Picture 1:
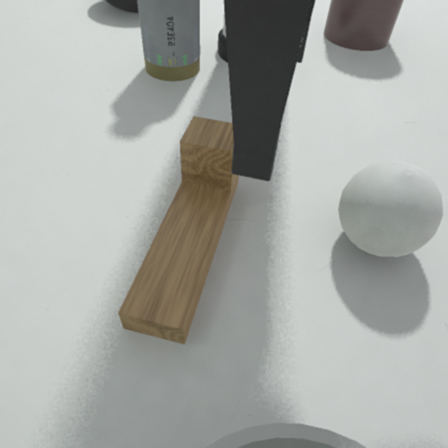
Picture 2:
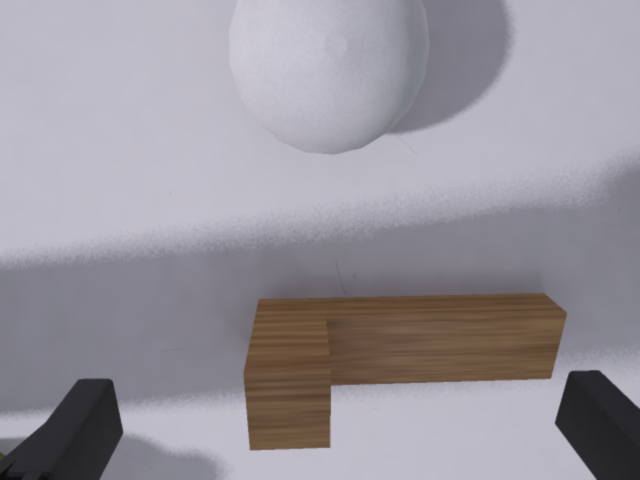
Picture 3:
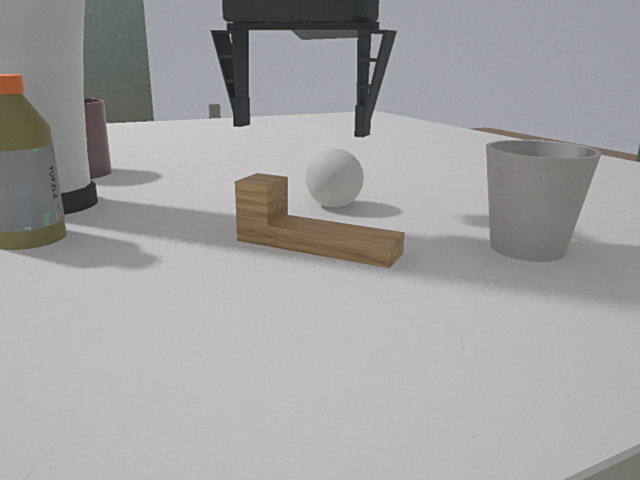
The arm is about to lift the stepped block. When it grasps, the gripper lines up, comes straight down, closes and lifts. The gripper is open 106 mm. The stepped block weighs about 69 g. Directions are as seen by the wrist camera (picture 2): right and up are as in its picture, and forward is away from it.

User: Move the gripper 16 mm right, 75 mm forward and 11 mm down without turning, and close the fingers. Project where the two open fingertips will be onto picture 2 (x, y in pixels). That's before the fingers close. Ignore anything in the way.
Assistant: (247, 359) and (494, 356)

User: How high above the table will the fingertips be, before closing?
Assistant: 21 mm

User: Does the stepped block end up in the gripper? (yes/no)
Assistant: yes

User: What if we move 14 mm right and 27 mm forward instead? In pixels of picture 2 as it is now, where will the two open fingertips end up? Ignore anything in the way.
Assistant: (211, 368) and (553, 363)

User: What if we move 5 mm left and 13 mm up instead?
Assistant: (99, 350) and (540, 344)

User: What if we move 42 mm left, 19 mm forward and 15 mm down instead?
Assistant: (2, 432) and (376, 424)

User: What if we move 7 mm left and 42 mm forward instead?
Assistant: (161, 355) and (469, 350)

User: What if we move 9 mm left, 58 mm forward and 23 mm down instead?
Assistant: (170, 405) and (447, 399)

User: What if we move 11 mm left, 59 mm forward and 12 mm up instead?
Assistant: (167, 311) and (442, 309)

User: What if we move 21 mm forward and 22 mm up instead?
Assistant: (156, 299) and (517, 296)

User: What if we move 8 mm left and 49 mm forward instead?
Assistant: (165, 349) and (457, 345)
